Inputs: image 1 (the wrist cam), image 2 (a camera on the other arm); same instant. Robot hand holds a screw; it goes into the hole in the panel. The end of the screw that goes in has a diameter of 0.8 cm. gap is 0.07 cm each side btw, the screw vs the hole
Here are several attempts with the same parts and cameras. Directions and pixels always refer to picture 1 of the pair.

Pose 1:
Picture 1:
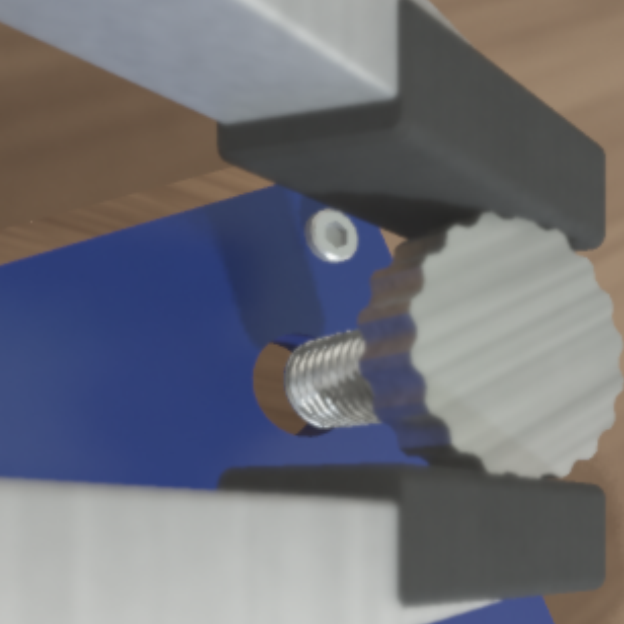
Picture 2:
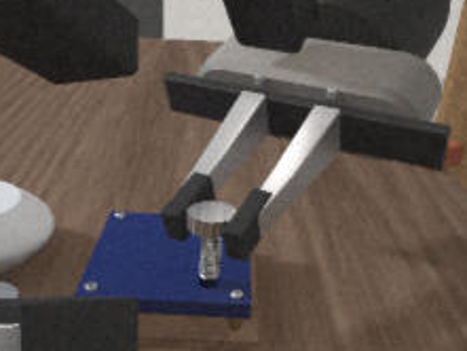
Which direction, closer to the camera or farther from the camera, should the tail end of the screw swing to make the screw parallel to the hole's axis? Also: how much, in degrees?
0°
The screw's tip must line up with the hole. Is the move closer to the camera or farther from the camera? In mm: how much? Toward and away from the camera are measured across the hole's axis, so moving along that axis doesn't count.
0.1 mm farther
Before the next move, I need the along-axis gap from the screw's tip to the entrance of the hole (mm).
3.6

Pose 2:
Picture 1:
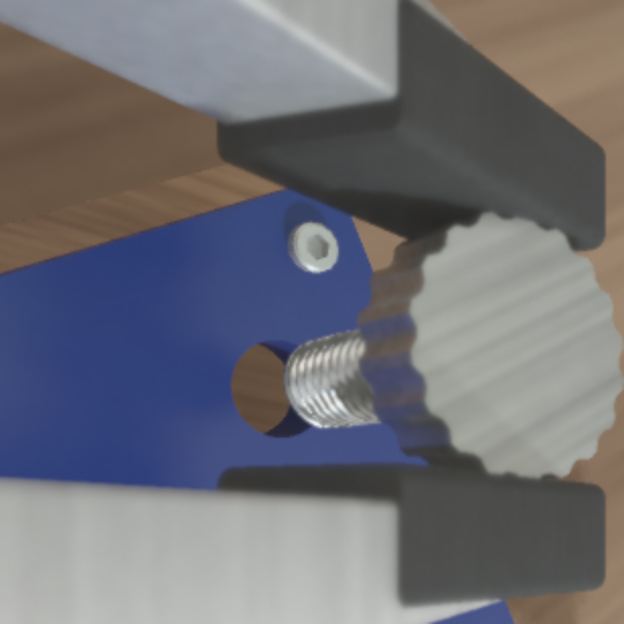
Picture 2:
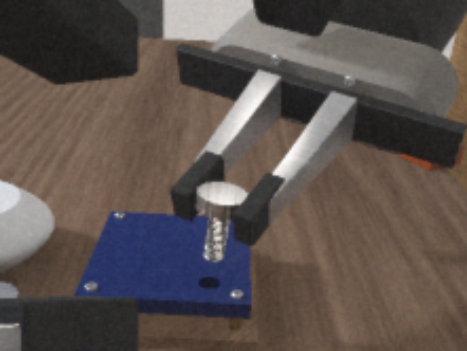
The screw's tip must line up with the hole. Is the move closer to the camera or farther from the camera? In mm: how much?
1.7 mm farther
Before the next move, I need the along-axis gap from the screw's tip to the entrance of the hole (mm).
11.3

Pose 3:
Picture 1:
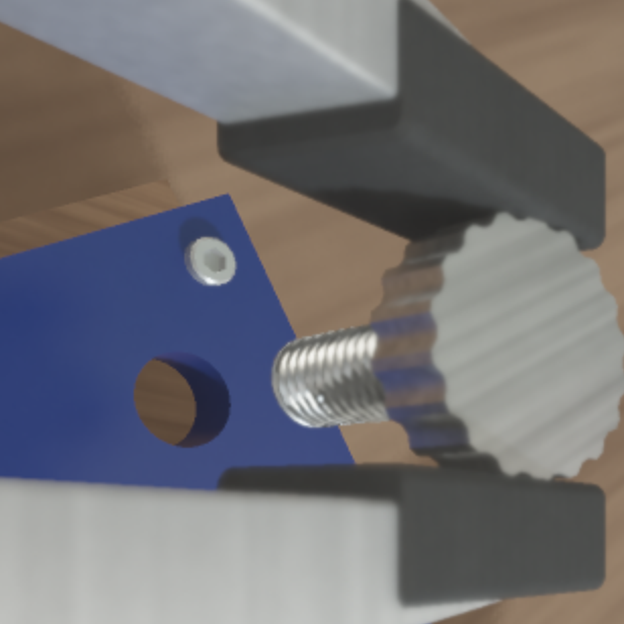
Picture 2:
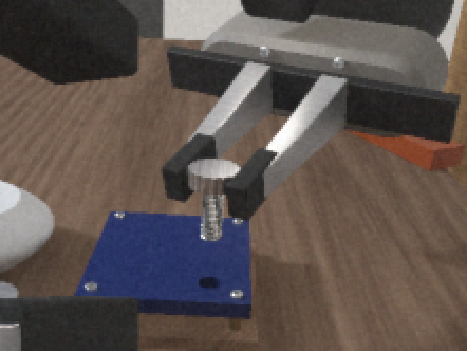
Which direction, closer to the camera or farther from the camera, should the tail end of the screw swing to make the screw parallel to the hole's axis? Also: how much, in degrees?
0°
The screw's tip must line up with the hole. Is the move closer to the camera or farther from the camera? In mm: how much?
0.2 mm closer
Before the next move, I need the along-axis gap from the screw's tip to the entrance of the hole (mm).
20.8

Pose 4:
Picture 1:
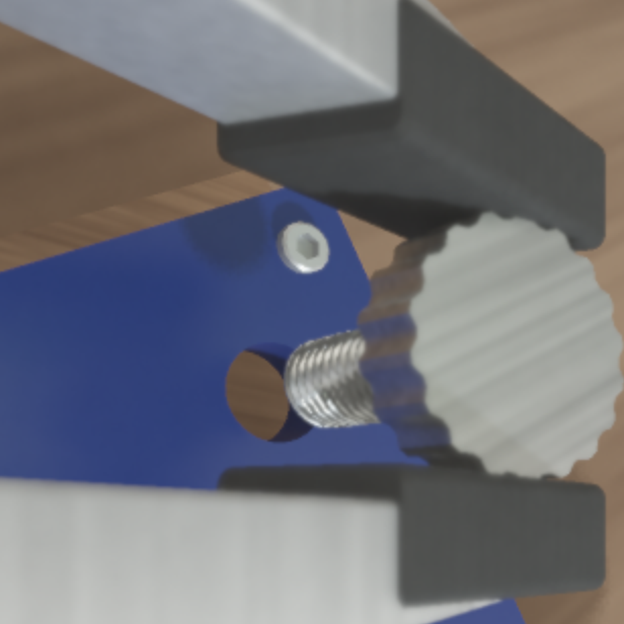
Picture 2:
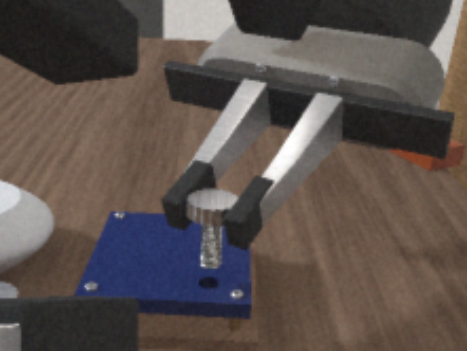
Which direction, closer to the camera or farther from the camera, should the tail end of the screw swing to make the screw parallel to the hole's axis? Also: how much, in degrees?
0°
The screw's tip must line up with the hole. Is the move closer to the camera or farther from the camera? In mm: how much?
0.0 mm
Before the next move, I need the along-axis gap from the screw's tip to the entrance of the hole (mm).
8.6

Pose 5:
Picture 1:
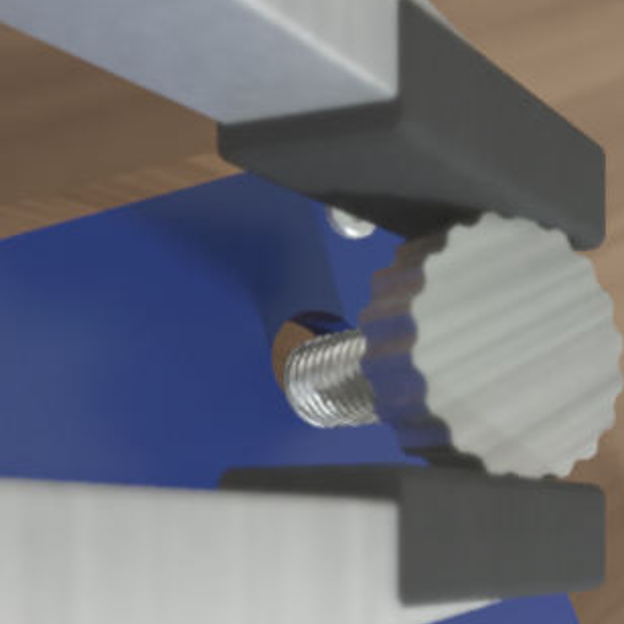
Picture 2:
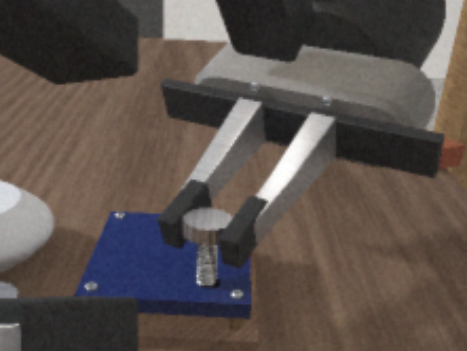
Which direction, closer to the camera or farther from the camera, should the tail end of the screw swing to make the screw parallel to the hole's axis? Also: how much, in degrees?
0°
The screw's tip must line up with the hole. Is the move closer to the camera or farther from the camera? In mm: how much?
0.6 mm farther
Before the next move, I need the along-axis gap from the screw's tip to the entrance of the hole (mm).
0.2

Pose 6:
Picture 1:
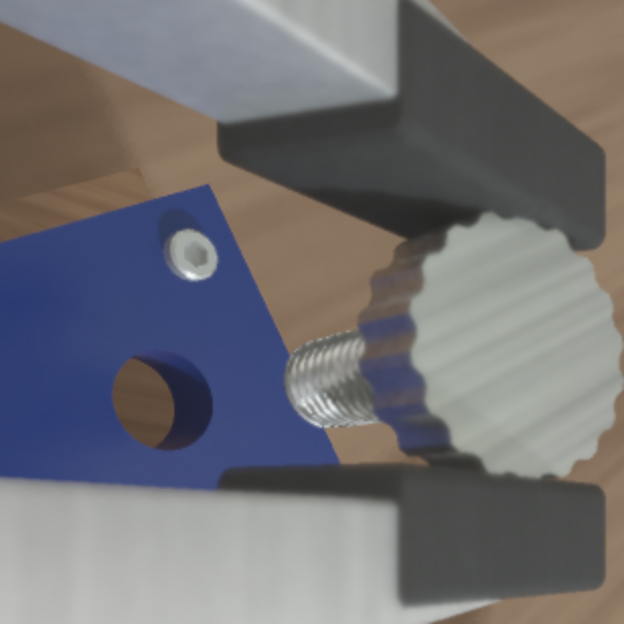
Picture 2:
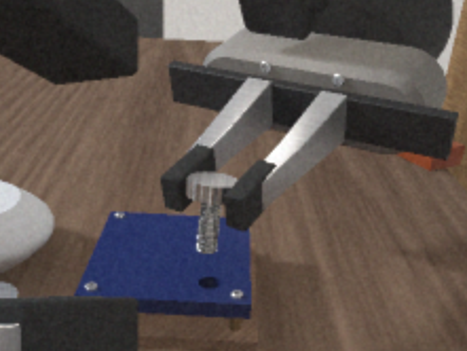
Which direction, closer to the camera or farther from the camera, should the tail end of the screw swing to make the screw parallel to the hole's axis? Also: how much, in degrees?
7° farther
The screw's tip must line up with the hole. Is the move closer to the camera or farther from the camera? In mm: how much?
4.6 mm closer
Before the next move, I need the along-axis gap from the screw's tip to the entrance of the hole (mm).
17.1
